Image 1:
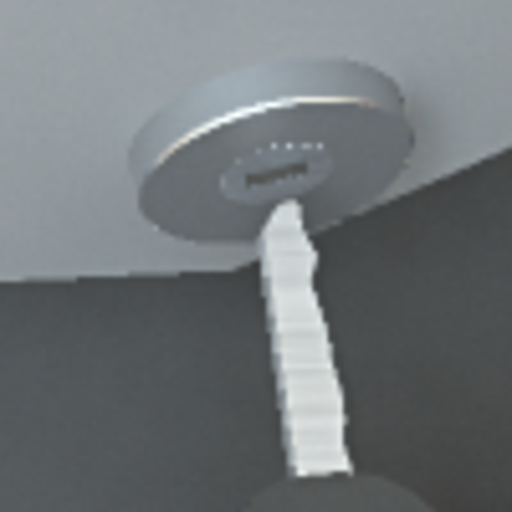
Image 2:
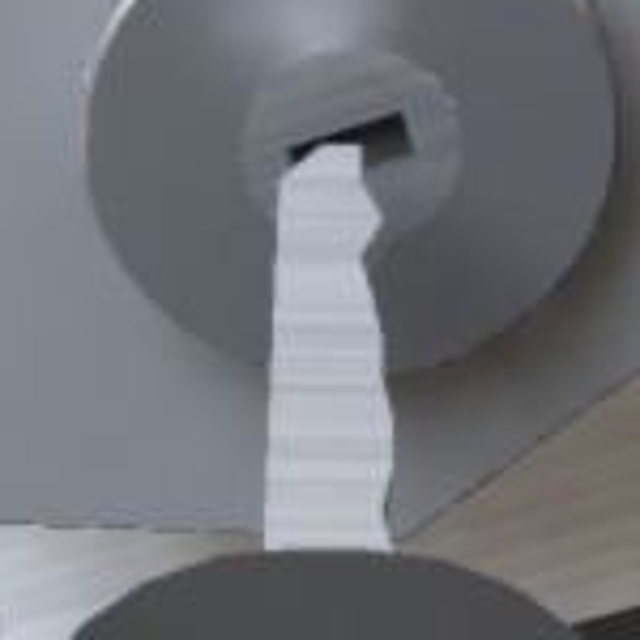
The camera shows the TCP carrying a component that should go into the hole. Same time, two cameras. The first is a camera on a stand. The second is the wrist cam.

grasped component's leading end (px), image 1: [285, 207]
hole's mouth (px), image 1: [276, 174]
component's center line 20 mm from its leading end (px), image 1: [310, 384]
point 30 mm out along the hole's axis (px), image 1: [341, 416]
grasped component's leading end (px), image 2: [341, 163]
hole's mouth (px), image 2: [350, 150]
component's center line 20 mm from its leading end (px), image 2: [335, 421]
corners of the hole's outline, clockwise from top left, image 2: [285, 147], [401, 110], [415, 153], [301, 190]
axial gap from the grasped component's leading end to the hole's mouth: 5.3 mm
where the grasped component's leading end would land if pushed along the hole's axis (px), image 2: [337, 118]
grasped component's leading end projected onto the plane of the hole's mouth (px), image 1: [274, 165]
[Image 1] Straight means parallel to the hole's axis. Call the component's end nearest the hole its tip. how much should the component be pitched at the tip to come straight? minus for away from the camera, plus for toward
-10°
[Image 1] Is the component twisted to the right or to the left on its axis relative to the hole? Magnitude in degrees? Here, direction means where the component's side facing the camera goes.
right, 19 degrees
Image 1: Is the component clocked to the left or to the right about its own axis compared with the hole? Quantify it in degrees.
right, 19 degrees
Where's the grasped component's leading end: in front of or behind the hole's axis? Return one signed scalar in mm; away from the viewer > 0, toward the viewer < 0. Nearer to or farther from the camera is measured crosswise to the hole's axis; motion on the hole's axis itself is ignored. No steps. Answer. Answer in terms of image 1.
-2.1
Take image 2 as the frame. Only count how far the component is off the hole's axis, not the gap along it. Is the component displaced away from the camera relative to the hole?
No
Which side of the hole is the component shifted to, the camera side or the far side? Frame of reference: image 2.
The camera side, 2.0 mm.
